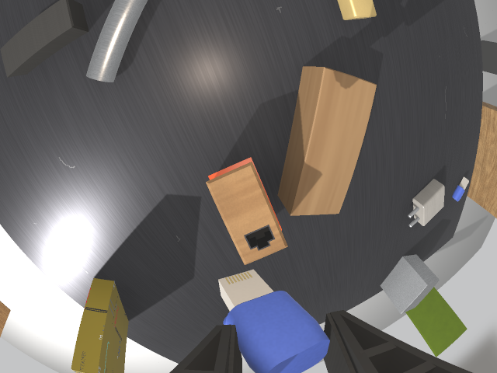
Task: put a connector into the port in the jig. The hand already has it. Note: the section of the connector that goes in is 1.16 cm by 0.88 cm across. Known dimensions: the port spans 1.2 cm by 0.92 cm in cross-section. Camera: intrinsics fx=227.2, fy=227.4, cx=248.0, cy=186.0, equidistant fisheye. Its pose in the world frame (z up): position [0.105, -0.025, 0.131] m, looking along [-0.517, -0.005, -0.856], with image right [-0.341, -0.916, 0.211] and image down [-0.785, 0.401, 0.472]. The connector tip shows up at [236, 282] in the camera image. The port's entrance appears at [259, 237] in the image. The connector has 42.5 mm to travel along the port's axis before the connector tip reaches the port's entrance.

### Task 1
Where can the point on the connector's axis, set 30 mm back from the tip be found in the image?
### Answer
[289, 350]
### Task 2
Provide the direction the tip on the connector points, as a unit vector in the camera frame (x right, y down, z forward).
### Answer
[-0.41, -0.19, 0.89]
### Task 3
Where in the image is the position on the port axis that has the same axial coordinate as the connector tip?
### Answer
[271, 277]
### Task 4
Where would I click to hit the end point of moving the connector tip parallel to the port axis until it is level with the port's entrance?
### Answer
[237, 240]
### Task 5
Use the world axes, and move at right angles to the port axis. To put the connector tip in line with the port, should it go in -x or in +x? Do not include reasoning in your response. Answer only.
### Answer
-x
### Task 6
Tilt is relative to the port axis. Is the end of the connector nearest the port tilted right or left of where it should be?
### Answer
left
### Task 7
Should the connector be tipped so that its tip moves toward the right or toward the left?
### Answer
Its tip should move toward the right.
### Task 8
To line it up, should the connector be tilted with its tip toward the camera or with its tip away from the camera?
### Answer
Tilt it 10.1° with its tip away from the camera.
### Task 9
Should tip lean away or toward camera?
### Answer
away
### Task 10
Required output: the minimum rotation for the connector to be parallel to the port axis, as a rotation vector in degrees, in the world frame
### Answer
[-16, 15, 8]
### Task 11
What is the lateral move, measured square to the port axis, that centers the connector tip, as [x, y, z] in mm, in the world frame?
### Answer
[-2.8, -10.5, 1.3]
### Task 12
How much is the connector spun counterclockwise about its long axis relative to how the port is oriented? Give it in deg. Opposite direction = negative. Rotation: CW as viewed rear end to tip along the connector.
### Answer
-18.2
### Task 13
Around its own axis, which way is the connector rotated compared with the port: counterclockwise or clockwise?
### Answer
clockwise
